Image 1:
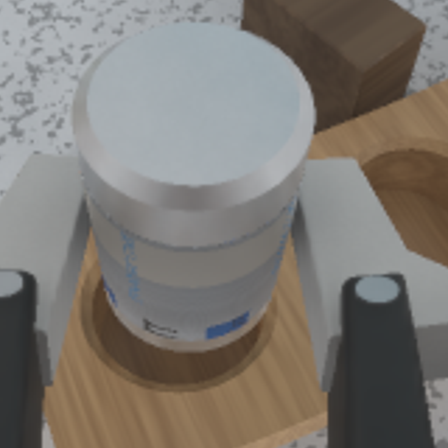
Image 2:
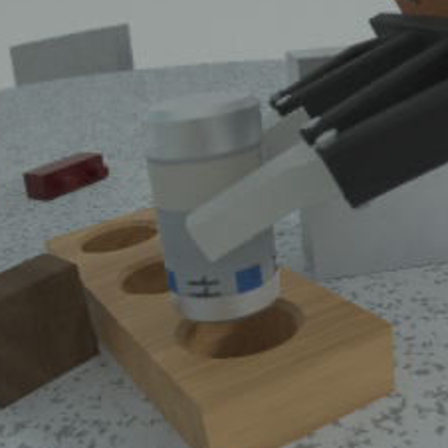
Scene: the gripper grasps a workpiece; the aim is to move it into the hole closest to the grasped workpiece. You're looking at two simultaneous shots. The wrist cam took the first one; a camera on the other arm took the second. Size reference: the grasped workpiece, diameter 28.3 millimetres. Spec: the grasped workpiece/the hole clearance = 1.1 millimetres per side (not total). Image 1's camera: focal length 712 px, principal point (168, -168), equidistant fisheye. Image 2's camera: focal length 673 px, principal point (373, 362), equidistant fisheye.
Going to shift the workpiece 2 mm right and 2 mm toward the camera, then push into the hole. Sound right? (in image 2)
Yes. It's already straight, so go ahead.
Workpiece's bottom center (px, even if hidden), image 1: (189, 280)
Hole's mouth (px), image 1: (178, 303)
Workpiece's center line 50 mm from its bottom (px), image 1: (193, 111)
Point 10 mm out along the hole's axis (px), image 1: (178, 281)
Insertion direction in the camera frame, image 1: [0.01, 0.86, 0.50]
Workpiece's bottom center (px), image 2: (227, 302)
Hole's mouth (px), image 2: (238, 324)
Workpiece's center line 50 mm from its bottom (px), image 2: (200, 111)
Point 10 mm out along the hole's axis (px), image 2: (233, 289)
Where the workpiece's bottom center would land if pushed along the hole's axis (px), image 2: (230, 322)
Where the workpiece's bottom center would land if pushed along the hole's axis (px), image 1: (189, 293)
